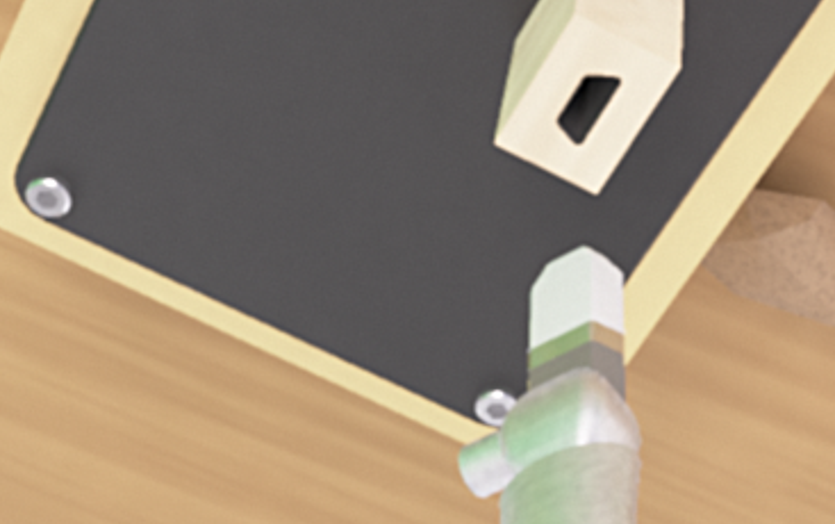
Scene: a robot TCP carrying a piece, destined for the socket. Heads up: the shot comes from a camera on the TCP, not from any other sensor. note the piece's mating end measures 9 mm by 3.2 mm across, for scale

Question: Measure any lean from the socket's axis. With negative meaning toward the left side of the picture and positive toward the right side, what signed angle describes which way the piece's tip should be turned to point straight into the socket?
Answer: +4°
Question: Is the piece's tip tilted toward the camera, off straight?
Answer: Yes.
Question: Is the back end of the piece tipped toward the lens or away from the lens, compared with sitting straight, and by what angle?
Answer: Away from the lens, 3°
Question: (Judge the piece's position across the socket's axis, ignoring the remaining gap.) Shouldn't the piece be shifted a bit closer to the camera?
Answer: No
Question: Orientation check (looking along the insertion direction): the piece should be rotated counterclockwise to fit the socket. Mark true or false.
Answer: True
